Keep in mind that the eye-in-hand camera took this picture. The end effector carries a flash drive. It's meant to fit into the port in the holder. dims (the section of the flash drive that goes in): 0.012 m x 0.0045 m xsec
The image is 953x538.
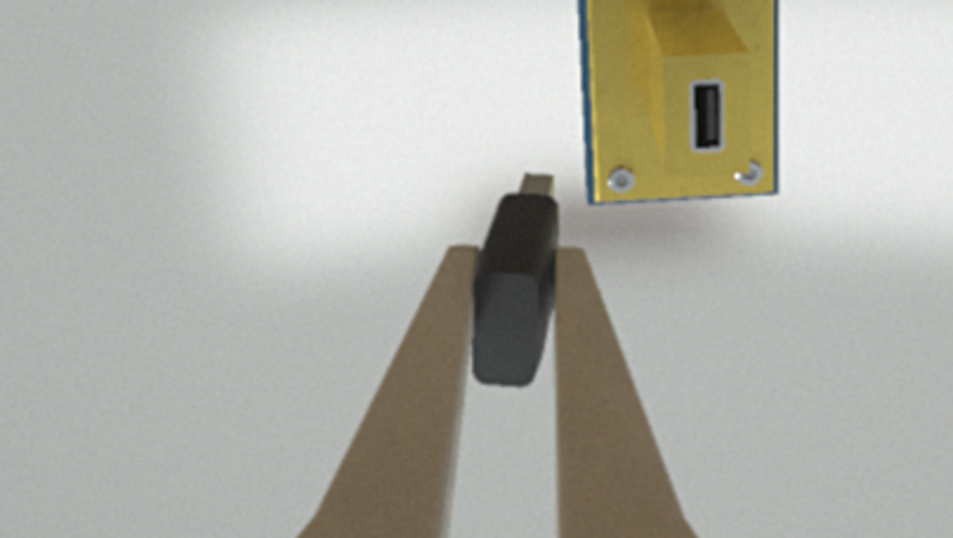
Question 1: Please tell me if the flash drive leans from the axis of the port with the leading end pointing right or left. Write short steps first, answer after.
Leading end at x=538, y=211
30 mm back along its center line: x=509, y=311
If it were straight, that would be at x=536, y=311
The difference has a component of 25.9 px left
At about 8.3 px/mm, that's 25.9 / 8.3 = 3.1 mm
Its back end leans asin(3.1 / 30) = 6° that way, so its leading end points right
Answer: Right

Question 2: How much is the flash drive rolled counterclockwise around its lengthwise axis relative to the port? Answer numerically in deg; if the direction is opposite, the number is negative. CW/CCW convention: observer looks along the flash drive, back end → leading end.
-5
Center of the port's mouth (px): x=707, y=116
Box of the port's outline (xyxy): [693, 83, 720, 148]
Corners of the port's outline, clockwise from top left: x=693, y=84, x=719, y=83, x=720, y=147, x=694, y=148
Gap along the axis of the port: 39.5 mm
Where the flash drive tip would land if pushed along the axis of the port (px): x=539, y=121
